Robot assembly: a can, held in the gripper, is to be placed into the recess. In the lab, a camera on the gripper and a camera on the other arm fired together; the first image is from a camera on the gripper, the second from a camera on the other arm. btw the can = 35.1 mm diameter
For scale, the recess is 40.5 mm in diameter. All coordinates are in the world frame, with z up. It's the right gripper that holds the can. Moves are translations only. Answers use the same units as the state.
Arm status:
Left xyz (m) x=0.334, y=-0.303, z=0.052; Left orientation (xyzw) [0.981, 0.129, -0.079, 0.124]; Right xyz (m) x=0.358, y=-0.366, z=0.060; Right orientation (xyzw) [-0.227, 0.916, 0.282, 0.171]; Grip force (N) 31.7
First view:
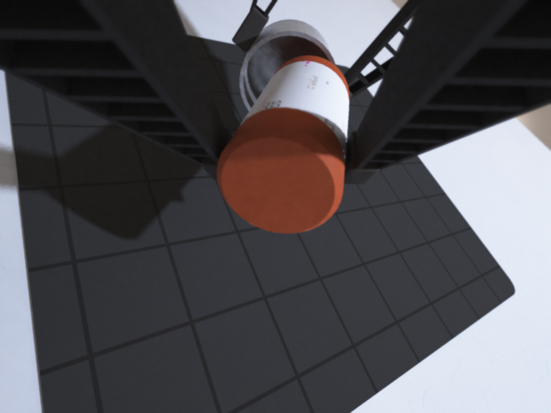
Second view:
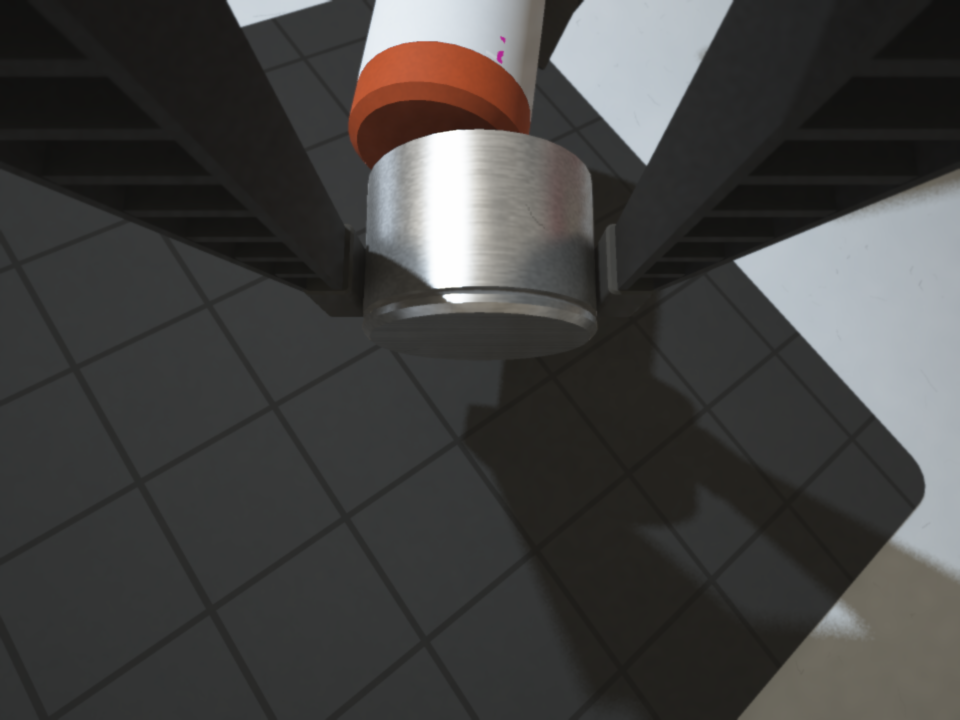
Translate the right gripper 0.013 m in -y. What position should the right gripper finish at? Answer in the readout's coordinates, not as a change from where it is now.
x=0.358, y=-0.379, z=0.060
